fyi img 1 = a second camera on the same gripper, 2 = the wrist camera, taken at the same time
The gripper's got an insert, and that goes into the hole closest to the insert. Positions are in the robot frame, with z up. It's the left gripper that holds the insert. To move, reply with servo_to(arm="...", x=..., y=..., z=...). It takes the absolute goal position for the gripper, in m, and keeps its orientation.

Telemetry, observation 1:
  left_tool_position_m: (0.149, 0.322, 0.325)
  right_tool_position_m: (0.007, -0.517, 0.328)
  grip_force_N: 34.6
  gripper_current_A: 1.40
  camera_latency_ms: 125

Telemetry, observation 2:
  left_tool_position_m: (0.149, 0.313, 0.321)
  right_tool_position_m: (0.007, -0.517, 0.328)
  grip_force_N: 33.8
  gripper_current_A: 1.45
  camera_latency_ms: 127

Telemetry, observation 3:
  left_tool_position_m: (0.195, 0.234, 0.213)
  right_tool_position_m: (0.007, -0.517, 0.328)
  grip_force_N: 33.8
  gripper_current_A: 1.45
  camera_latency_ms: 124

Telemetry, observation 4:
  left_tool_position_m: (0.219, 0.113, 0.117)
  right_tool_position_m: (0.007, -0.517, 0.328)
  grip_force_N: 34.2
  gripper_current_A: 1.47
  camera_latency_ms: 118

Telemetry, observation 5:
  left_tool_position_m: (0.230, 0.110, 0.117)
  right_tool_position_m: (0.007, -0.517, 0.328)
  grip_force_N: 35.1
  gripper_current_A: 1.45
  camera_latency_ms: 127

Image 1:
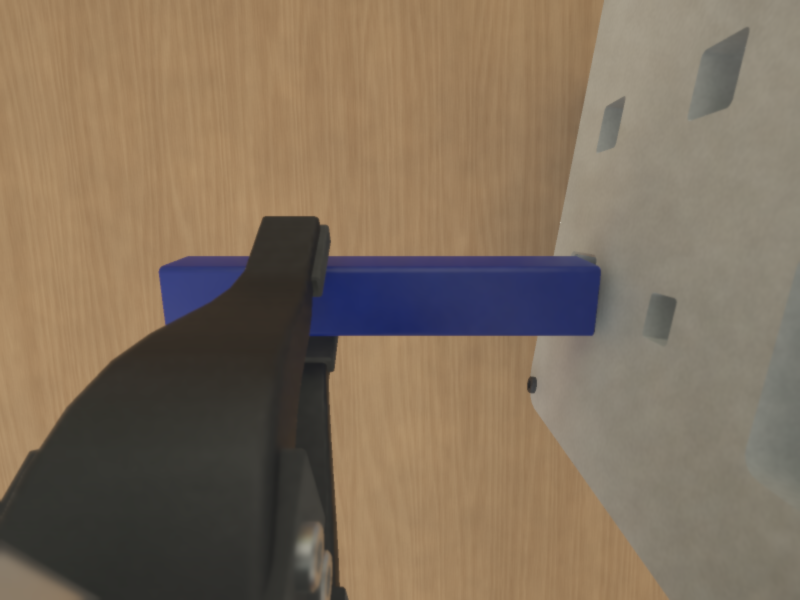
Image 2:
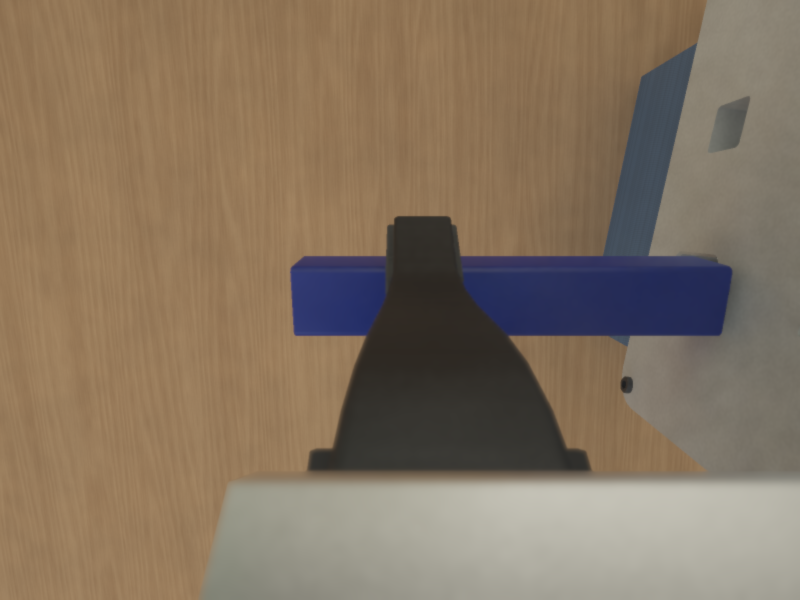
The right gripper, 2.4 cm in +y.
servo_to(arm="right", x=0.007, y=-0.493, z=0.328)
